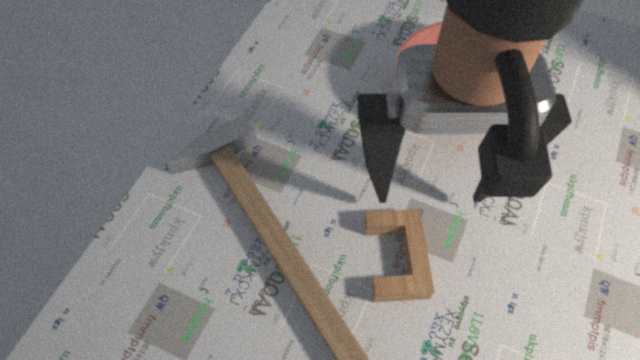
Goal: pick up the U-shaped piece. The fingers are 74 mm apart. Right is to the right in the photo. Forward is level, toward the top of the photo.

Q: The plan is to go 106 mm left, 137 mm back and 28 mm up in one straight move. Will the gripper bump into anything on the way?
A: No.
